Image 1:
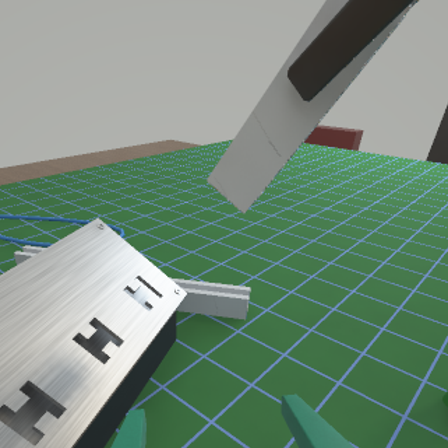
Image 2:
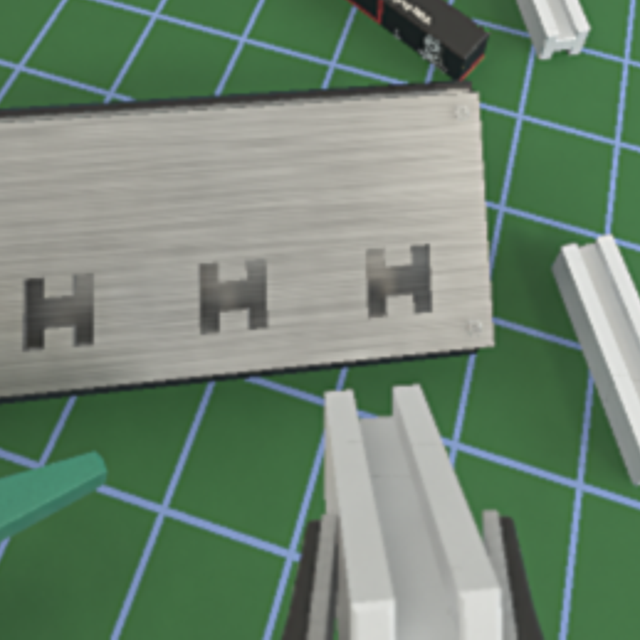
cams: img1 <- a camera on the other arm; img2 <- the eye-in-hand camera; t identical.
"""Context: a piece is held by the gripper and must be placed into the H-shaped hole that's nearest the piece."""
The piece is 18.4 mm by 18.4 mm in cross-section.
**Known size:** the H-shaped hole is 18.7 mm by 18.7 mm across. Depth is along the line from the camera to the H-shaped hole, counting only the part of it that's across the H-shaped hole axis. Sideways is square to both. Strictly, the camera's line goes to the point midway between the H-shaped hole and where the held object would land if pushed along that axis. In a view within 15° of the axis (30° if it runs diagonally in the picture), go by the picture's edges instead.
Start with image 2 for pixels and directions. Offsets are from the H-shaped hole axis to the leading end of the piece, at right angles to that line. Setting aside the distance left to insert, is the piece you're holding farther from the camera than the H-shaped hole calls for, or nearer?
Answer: Farther

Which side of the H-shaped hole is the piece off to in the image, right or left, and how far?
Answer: Left, 16 mm

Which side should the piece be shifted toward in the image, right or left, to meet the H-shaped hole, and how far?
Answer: Right, 16 mm
